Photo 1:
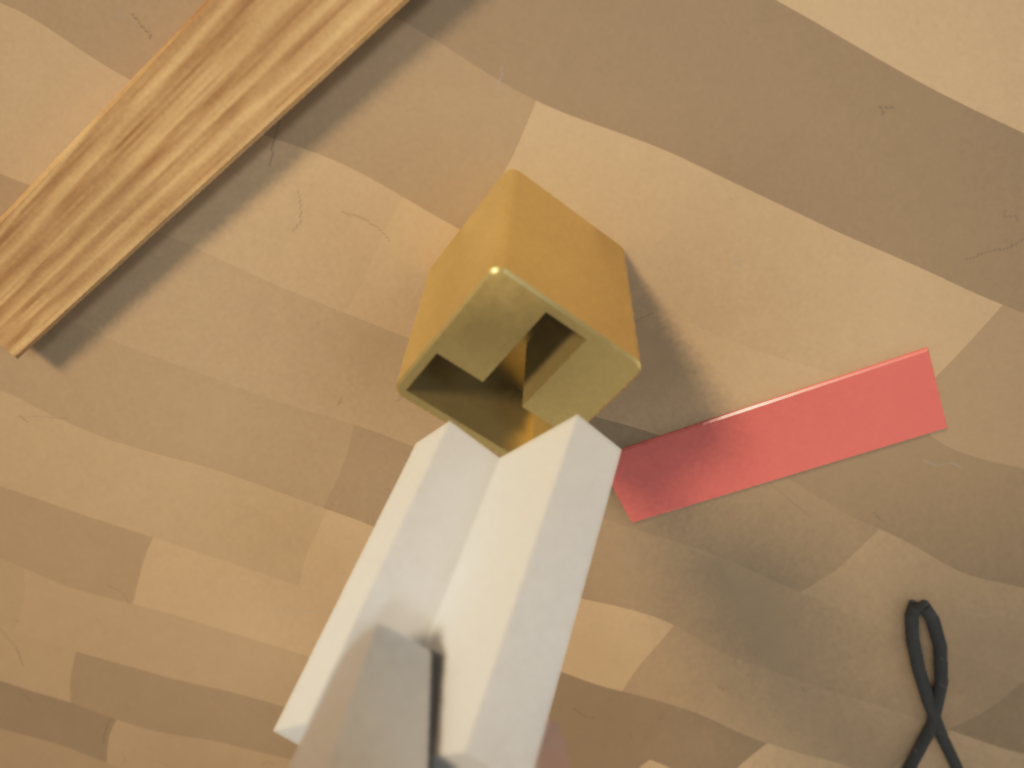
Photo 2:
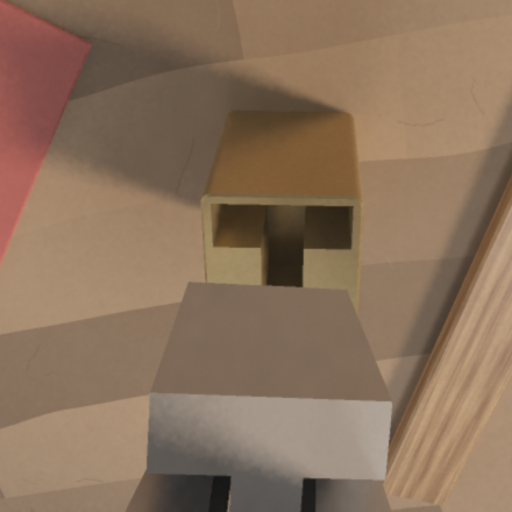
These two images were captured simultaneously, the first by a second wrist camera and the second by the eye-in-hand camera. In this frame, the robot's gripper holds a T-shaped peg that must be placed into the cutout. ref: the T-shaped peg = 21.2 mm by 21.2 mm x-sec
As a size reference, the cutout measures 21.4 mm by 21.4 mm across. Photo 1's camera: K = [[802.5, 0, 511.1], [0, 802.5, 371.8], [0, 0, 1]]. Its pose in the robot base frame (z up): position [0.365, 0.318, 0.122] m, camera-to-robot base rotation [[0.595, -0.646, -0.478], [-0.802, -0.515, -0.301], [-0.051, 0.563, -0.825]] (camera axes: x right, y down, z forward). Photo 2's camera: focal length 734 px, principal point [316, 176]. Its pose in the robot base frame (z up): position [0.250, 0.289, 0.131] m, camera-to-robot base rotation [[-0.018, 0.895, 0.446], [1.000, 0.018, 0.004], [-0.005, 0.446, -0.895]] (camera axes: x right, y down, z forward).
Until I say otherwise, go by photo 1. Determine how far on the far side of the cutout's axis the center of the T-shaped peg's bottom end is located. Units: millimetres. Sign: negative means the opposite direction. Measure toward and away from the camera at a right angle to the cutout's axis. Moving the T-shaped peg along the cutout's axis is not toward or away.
-1.7
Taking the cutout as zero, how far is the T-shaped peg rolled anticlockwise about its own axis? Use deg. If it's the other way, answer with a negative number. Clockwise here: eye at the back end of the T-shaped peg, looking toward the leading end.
-4
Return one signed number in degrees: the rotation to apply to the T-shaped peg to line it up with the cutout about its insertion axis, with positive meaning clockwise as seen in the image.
-4
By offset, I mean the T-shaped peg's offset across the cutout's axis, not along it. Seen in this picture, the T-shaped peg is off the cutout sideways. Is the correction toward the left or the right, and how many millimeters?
Toward the left, 3.2 mm
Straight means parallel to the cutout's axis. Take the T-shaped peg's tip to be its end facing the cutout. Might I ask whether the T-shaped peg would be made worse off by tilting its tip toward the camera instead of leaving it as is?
Yes
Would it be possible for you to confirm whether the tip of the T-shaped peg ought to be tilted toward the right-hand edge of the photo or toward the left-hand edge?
It ought to be tilted toward the left-hand edge.
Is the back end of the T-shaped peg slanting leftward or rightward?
It slants leftward.
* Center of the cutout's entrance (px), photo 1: [516, 380]
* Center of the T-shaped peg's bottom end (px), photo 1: [537, 464]
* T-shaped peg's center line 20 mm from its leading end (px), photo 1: [479, 625]
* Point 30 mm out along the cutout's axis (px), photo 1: [502, 547]
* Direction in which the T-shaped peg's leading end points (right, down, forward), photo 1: [0.30, -0.70, 0.65]
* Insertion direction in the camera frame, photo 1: [0.05, -0.56, 0.82]
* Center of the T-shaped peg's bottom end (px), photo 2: [263, 361]
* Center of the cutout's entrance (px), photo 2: [282, 265]
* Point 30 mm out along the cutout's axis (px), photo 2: [270, 403]
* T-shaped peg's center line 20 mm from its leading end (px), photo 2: [264, 432]
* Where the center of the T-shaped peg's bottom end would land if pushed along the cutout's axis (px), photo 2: [271, 281]
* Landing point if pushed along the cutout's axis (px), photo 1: [540, 371]
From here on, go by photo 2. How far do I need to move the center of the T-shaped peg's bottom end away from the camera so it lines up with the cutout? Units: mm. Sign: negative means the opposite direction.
-3.3
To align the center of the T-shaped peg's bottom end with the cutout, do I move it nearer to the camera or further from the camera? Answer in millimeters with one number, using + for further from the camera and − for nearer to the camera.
-3.3
